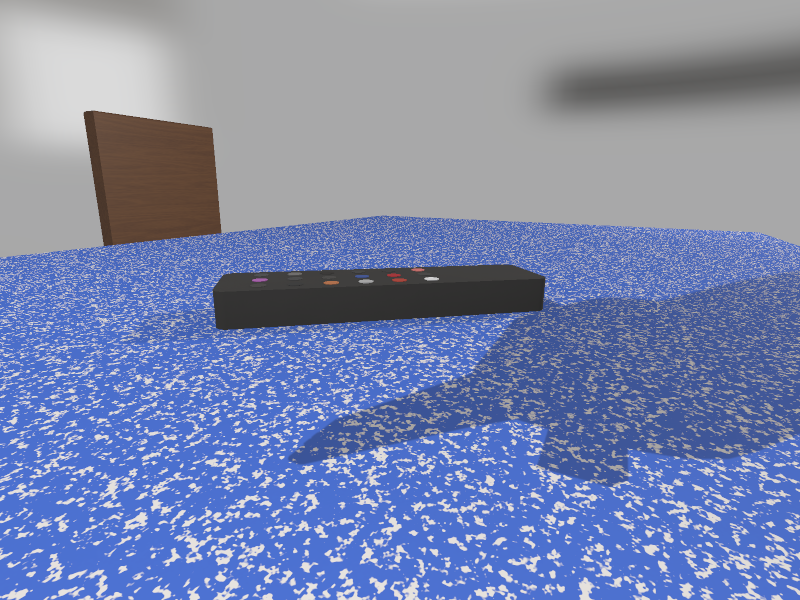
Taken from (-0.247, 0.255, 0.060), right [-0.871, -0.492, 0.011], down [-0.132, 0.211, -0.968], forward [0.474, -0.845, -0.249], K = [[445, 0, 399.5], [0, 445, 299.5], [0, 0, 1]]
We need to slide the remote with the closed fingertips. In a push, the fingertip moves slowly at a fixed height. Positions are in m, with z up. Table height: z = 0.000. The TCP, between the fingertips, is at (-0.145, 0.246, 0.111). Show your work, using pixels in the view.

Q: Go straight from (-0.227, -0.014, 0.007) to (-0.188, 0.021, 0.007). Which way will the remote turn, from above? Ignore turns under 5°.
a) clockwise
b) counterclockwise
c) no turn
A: Center of mass: (385, 292)
Path: (603, 286) to (517, 289)
The line of the push goes through the center of mass.
That leaves almost no lever to turn it.
Answer: c
